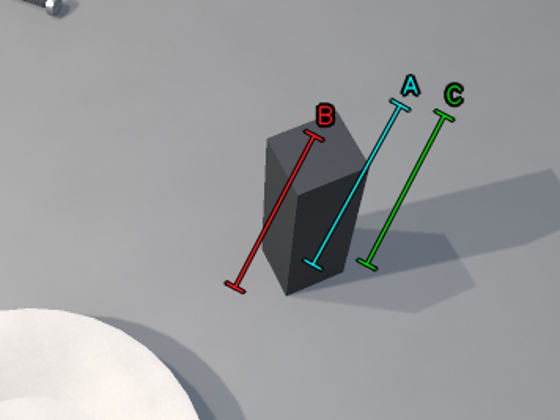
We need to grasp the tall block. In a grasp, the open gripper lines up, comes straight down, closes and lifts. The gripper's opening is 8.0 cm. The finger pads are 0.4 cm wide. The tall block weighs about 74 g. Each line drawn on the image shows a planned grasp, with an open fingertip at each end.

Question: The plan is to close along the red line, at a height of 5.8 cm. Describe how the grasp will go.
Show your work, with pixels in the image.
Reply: Open fingertips: (235, 287) and (313, 135)
Way in: clear.
The fingers overlap it by 4.1 cm from their tips.
They meet a corner or a slope.
That's too steep for friction to hold.
Answer: It slips out as the fingers close.
